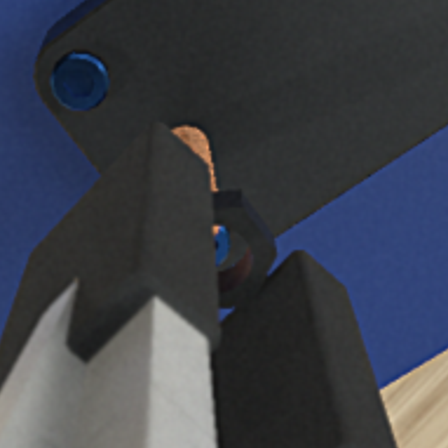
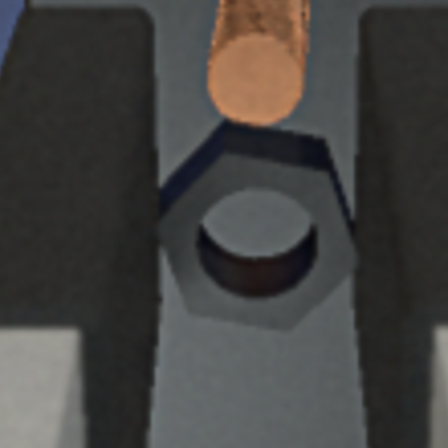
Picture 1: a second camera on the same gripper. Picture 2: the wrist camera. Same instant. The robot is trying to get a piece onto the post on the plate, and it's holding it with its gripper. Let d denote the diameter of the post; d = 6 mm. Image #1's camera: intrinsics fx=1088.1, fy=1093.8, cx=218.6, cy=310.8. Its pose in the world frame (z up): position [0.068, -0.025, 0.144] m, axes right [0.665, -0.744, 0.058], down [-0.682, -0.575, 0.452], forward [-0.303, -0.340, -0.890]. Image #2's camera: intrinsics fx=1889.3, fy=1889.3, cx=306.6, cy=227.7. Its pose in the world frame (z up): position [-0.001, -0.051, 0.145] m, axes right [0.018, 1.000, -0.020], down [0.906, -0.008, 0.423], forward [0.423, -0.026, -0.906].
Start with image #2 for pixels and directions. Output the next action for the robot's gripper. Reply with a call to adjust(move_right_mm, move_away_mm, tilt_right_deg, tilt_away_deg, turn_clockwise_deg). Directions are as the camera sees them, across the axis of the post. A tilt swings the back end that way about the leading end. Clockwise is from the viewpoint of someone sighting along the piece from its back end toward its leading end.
adjust(-0.9, -3.1, -3, 0, 0)
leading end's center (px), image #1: (214, 239)
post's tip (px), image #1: (192, 222)
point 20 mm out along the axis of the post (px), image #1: (200, 309)
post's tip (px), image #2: (255, 81)
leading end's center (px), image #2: (257, 205)
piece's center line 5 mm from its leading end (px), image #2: (257, 244)
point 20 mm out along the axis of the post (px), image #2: (237, 222)
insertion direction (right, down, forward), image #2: [0.02, -0.42, 0.91]
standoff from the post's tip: 11 mm
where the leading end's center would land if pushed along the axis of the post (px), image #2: (265, 130)
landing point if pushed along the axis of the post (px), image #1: (208, 197)

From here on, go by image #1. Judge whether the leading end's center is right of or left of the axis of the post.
right

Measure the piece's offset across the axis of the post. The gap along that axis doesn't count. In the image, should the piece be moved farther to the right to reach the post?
No
